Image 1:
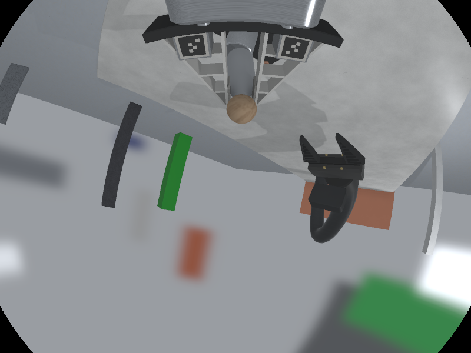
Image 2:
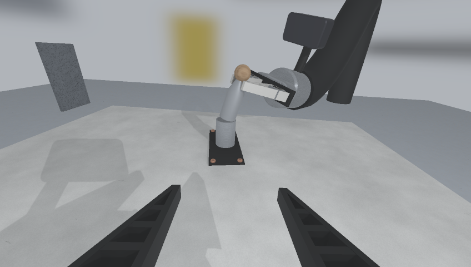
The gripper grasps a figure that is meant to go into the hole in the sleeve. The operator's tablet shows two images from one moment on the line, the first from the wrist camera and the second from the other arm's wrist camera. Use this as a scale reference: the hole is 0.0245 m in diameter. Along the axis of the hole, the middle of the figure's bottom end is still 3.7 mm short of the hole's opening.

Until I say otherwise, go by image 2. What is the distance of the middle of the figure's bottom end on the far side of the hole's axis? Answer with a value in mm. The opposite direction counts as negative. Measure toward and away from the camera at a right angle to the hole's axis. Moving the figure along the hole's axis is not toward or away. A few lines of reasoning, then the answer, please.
Image 2: leading end at (227, 117), hole at (226, 119)
Image 1: leading end at (240, 57), hole at (236, 53)
Let g be the gap along the axis, d the offset away from image 2's camera, and s the offset to the right in image 2
s ≈ 1.7 mm
In image 2 it looks 2.0 mm out along the axis: 0.94 g + 0.34 d = 2.0
In image 1 it looks 4.5 mm across the axis (right is positive): -0.89 d + 0.45 s = 4.5
Solving: g = 3.6 mm, d = -4.2 mm
=> -4.2
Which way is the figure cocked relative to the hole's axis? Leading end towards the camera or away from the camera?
away
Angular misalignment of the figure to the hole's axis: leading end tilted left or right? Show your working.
Leading end at (227, 117)
50 mm back along its center line: (239, 82)
If it were straight, that would be at (228, 79)
The difference has a component of 10.8 px right
At about 0.8 px/mm, that's 10.8 / 0.8 = 13.5 mm
Its rear end leans asin(13.5 / 50) = 16° that way, so its leading end points left
=> left
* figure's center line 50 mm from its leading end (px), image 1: (241, 96)
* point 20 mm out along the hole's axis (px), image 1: (231, 68)
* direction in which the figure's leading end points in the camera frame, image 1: [0.00, -0.97, 0.26]
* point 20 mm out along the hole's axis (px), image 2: (226, 105)
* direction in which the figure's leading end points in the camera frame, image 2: [-0.31, 0.84, 0.45]
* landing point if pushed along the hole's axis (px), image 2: (227, 120)
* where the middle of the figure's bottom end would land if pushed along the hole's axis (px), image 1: (241, 55)
